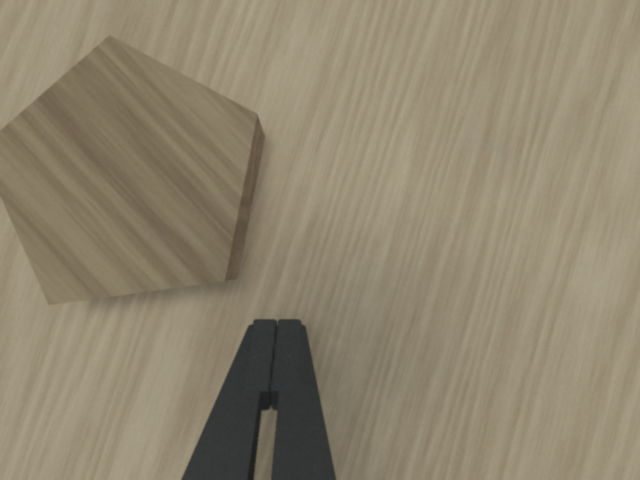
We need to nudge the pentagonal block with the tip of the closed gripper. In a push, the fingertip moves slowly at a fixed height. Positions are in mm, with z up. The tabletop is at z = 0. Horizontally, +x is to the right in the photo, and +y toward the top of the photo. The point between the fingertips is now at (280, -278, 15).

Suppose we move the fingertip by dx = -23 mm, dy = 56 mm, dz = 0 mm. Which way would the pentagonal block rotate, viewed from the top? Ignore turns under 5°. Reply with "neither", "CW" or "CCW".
CCW

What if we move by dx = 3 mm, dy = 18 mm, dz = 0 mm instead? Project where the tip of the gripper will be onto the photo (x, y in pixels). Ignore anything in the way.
(287, 268)

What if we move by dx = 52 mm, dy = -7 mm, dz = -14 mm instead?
(432, 341)
